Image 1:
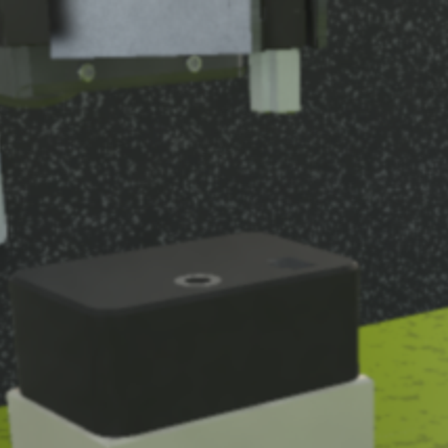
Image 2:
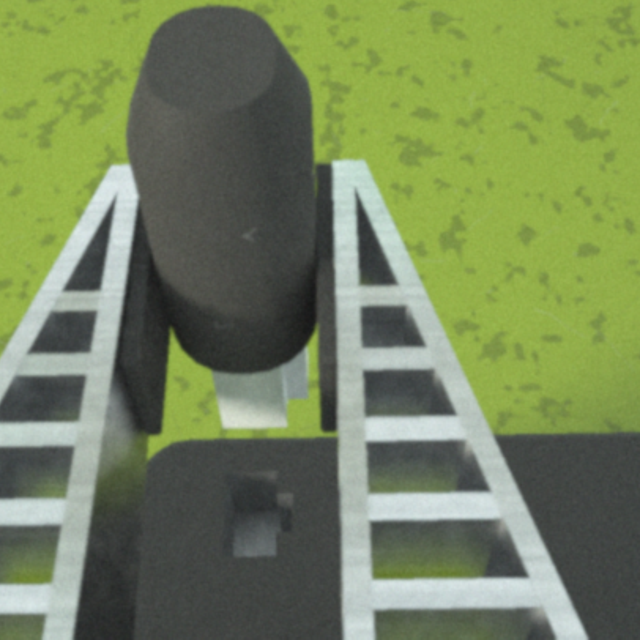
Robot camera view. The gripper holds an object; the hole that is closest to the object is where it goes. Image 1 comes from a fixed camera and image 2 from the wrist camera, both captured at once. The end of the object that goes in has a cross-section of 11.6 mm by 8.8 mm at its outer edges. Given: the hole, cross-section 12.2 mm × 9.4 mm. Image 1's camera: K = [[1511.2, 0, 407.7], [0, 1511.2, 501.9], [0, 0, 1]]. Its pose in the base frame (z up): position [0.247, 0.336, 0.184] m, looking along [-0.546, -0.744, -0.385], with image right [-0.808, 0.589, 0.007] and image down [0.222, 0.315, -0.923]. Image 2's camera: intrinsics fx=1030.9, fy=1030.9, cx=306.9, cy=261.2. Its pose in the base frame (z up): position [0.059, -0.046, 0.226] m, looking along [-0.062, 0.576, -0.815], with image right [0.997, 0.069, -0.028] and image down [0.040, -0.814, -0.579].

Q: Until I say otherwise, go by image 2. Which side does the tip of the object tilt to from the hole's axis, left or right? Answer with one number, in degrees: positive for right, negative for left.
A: 0.0
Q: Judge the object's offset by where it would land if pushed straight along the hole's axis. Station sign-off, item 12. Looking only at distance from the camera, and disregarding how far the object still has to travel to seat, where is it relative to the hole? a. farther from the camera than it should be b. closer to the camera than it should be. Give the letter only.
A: b
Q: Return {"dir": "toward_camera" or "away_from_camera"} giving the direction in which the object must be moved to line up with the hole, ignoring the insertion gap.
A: {"dir": "away_from_camera"}
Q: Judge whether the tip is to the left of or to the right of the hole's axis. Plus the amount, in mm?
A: 3.4 mm right
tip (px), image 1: (275,109)
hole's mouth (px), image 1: (292,263)
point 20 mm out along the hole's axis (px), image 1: (290,185)
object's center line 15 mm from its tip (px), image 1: (273,46)
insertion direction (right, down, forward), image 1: [-0.01, 0.92, 0.39]
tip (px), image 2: (256,379)
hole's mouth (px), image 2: (250,512)
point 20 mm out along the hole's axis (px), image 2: (238,450)
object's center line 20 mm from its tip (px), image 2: (241,272)
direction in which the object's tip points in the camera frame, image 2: [0.03, 0.58, 0.81]
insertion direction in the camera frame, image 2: [0.03, 0.58, 0.81]
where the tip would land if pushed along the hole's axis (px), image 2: (276,517)
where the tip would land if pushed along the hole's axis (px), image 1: (279,264)
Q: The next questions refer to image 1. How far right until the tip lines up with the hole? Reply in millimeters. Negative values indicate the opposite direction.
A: +3.4
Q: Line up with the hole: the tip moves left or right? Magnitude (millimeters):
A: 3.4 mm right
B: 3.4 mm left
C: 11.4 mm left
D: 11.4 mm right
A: A
